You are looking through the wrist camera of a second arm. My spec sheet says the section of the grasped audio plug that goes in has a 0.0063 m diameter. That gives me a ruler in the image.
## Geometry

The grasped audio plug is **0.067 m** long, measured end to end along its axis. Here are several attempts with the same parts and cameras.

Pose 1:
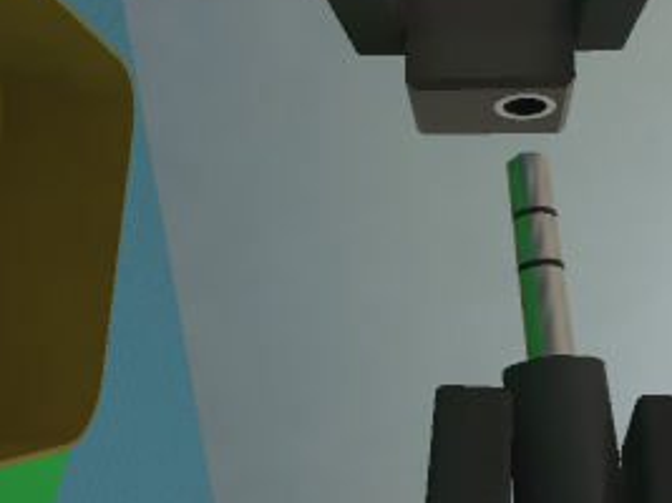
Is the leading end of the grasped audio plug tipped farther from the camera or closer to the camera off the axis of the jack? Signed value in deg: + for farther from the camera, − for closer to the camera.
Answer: 7

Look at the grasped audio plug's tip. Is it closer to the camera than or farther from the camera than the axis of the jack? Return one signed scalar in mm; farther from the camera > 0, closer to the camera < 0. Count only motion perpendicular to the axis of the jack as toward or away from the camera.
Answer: 0.0
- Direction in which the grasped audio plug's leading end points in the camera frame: [-0.07, -0.85, 0.52]

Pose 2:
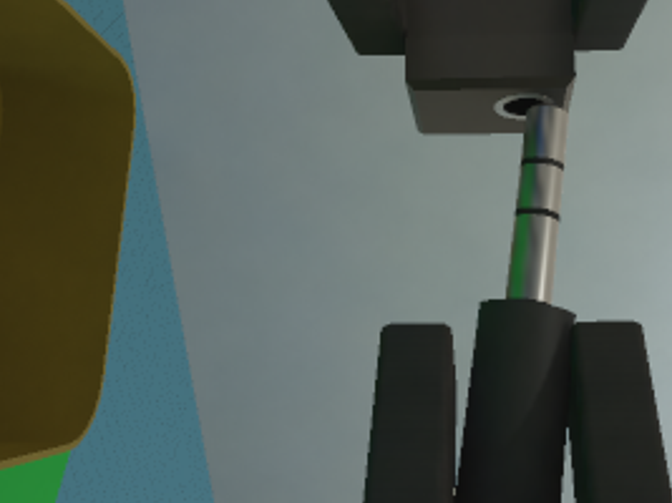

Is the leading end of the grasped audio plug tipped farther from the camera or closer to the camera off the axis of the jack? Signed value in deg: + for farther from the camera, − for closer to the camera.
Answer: 1

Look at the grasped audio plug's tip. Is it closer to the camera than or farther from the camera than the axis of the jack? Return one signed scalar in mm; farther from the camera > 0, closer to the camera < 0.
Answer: 0.0
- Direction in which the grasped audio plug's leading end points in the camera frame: [0.13, -0.91, 0.40]

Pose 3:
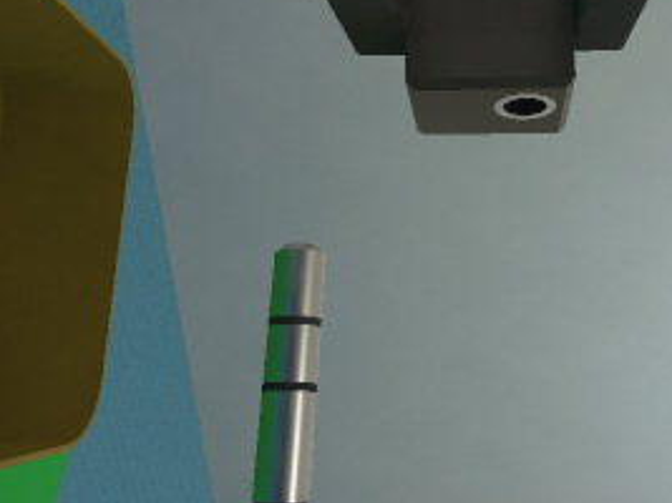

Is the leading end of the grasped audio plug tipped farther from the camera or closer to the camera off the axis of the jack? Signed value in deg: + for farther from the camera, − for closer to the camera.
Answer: 0

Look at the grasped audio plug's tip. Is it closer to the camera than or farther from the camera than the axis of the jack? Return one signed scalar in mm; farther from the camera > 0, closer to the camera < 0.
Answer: -7.9
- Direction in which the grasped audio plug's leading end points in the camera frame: [-0.01, -0.92, 0.40]

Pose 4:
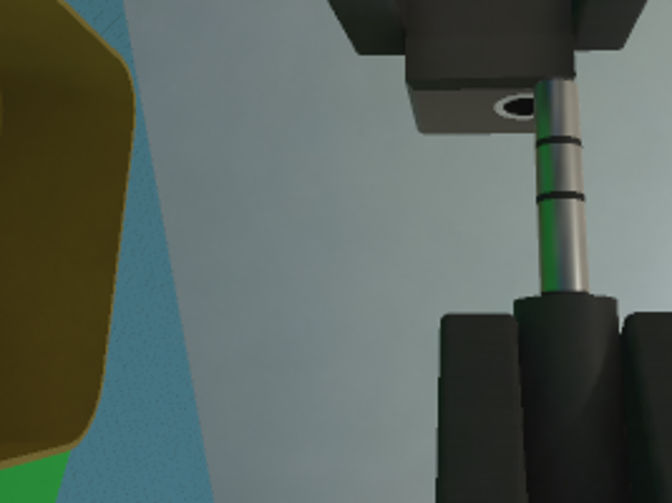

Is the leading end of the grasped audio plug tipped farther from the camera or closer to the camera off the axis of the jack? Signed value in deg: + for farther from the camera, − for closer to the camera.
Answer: -3

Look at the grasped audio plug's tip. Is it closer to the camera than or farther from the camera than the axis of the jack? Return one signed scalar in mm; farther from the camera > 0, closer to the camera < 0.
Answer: -8.7
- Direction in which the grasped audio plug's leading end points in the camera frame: [0.00, -0.94, 0.35]

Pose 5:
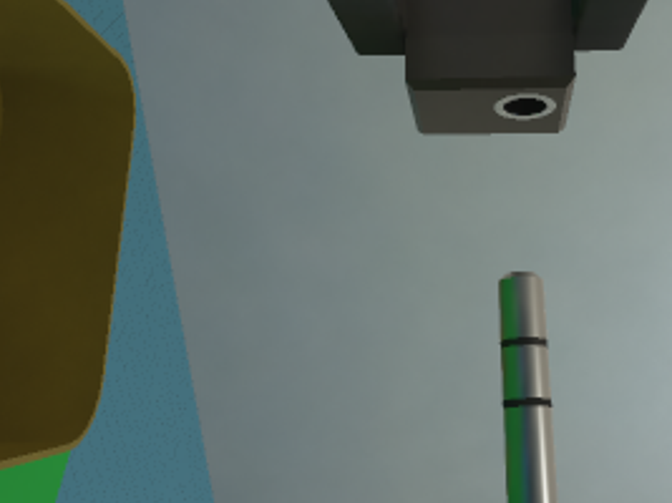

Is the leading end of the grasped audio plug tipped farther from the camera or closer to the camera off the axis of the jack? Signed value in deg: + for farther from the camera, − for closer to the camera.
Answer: 2

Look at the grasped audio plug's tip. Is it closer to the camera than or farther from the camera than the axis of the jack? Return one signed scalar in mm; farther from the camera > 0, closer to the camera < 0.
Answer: 1.3
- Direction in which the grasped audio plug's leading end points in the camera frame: [-0.02, -0.90, 0.44]

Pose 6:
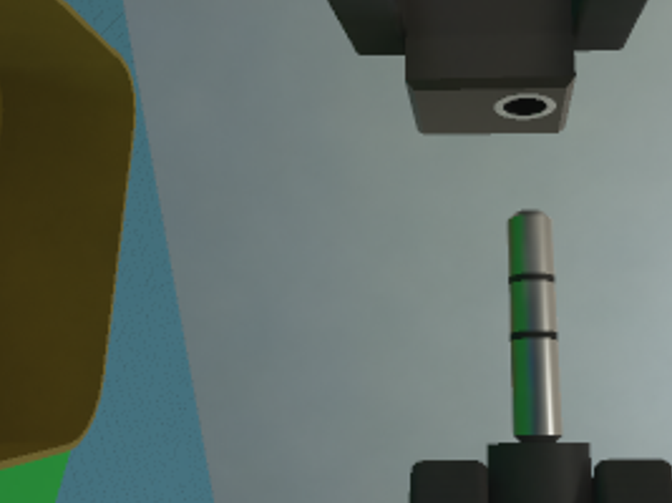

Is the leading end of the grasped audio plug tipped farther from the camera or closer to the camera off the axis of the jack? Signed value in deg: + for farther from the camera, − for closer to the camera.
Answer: 0

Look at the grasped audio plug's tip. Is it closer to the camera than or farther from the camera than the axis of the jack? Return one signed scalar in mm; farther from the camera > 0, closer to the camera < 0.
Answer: 0.0
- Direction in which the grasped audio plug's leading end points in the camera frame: [-0.01, -0.92, 0.40]

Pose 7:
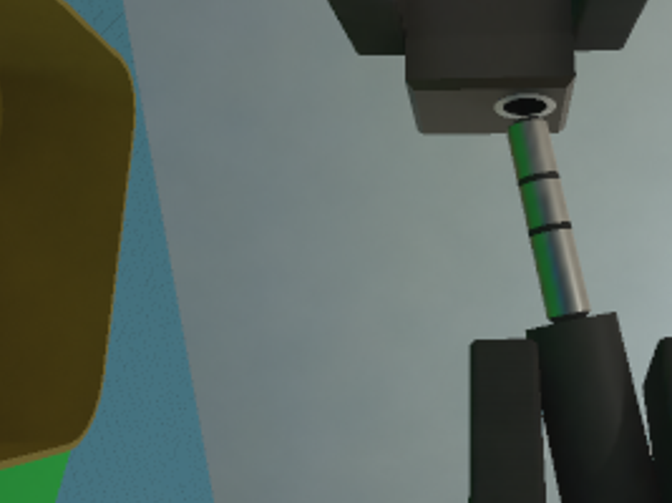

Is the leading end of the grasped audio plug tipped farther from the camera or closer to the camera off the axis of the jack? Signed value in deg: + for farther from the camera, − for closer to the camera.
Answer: -7

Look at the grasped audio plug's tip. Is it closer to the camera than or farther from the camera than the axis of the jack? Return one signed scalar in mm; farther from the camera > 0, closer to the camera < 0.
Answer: 1.7
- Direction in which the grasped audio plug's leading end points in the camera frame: [-0.19, -0.93, 0.30]

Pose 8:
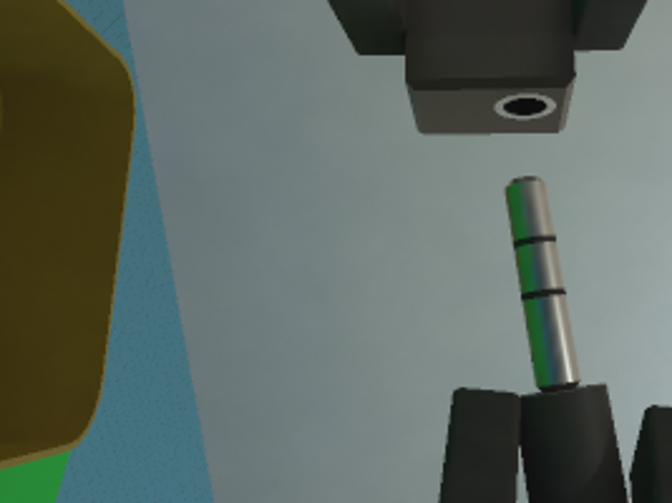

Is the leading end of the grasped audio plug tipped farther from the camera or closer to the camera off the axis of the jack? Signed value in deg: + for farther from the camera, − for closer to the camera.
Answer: -6

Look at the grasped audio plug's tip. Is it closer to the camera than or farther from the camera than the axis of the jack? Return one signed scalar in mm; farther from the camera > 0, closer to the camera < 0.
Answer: 3.5
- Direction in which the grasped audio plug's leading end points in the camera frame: [-0.14, -0.94, 0.32]
